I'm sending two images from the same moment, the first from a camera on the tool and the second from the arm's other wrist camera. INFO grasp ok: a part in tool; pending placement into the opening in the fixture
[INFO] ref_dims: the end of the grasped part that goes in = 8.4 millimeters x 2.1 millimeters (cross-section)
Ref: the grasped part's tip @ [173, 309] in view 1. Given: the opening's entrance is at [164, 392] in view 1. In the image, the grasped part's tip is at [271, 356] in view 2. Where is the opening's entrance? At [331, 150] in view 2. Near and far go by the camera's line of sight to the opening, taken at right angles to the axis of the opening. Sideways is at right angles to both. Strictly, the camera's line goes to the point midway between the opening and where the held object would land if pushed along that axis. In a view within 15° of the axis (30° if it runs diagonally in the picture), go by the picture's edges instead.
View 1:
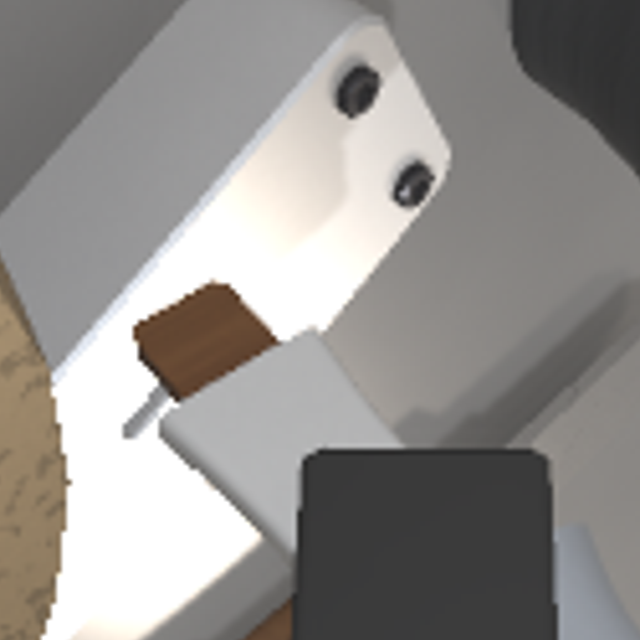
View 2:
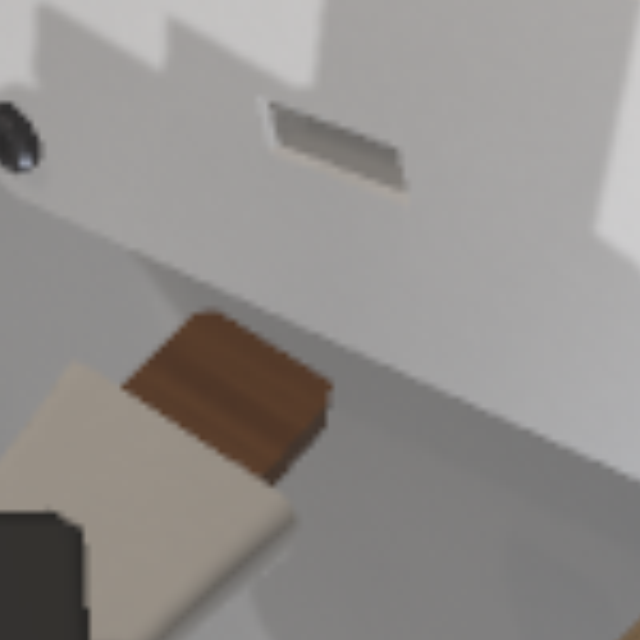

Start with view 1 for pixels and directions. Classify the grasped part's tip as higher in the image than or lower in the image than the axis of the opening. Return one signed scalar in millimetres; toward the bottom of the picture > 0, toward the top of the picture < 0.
-5.4

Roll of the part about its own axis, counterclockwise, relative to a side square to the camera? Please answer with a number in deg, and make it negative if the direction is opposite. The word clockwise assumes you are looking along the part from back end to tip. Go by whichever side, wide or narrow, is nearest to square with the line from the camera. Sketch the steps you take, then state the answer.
Across its tip, its midline runs from [132, 332] to [213, 286]
Square to the camera, that would run from [136, 341] to [210, 277]
So it's rolled about 20° clockwise
Final answer: -20

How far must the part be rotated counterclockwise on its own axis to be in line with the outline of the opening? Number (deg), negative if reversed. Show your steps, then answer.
Across its tip, its midline runs from [132, 332] to [213, 286]
Matched to the opening, that would run from [137, 341] to [210, 277]
So it's rolled about 22° clockwise
Final answer: +22

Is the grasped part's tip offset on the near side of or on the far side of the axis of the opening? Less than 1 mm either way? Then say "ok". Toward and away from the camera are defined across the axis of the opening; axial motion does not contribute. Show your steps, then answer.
View 1: tip at [173, 309], opening at [164, 392]
View 2: tip at [271, 356], opening at [331, 150]
Let g be the gap along the axis, d the offset away from view 1's camera, and s the offset downward in view 1
s ≈ -5.4 mm
In view 1 it looks -3.2 mm out along the axis: 0.87 g + 0.5 d + 0.01 s = -3.2
In view 2 it looks 6.5 mm across the axis (down is positive): -0.82 d + 0.58 s = 6.5
Solving: g = 3.1 mm, d = -11.7 mm
Final answer: Near side

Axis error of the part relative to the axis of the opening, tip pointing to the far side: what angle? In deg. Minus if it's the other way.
+1

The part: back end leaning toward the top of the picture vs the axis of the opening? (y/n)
No

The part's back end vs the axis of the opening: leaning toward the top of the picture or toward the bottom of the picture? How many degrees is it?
Down, 10 degrees
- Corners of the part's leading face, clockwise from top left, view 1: [131, 325], [213, 279], [214, 294], [133, 340]
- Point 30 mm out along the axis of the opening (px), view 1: [455, 614]
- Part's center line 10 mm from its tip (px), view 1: [254, 401]
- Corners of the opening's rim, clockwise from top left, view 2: [262, 104], [393, 152], [403, 198], [273, 148]
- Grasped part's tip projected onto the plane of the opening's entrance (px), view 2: [312, 324]
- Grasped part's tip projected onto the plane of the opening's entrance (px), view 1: [144, 287]

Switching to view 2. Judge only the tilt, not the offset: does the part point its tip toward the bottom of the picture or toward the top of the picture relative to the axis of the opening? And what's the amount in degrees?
Up, 7 degrees

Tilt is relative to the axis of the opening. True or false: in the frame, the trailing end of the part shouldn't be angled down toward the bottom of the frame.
True
